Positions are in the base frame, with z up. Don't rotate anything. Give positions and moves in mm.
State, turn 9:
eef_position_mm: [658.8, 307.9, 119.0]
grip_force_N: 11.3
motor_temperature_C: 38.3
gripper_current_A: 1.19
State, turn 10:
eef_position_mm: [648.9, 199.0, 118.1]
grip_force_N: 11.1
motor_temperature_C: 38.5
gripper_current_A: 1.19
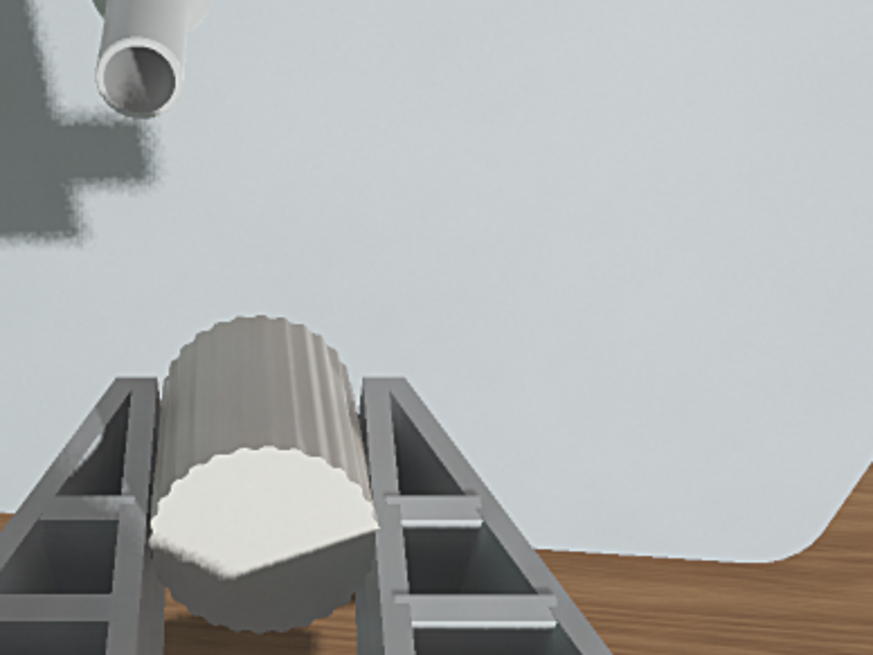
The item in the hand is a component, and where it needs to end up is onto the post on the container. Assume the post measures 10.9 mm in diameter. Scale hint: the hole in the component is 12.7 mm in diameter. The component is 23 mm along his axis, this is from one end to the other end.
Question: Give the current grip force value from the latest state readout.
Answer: 11.1 N
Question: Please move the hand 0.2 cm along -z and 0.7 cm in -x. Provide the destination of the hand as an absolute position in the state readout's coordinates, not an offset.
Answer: [641.9, 199.0, 116.1]
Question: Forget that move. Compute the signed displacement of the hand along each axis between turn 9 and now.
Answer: [-9.9, -108.9, -0.9]
